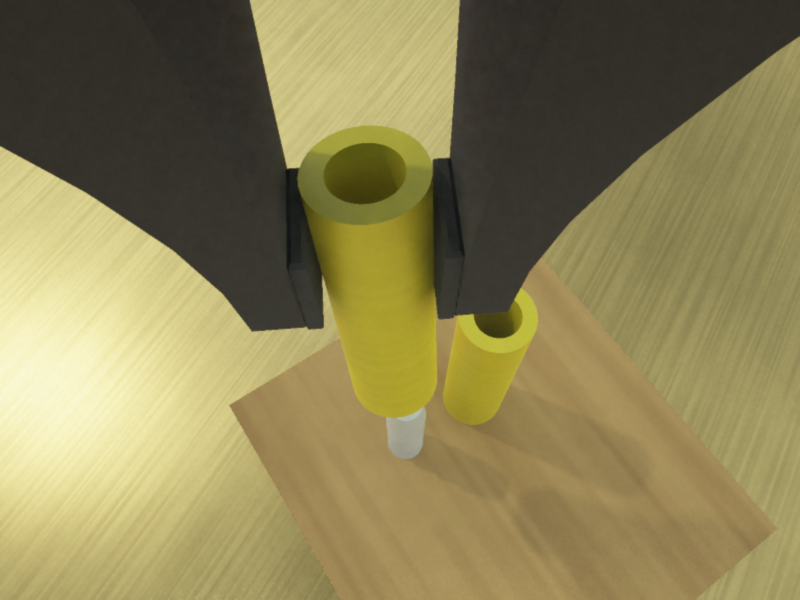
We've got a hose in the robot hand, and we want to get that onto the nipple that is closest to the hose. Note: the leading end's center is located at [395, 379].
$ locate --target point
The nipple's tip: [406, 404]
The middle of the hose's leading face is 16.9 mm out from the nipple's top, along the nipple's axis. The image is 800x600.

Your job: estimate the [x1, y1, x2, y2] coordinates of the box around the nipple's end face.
[389, 388, 422, 420]
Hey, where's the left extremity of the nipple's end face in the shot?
[389, 404]
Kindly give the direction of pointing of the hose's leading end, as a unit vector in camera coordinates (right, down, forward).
[0.04, 0.54, 0.84]
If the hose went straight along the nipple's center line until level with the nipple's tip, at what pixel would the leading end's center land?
[396, 410]
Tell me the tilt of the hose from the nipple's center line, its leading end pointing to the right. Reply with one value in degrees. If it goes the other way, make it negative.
3
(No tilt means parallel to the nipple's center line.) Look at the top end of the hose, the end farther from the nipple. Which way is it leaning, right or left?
Left
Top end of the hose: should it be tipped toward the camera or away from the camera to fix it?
toward
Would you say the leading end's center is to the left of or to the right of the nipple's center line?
left
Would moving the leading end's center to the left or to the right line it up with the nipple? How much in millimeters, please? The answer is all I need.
2 mm right
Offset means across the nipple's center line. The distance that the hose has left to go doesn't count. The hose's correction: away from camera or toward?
Away from the camera.
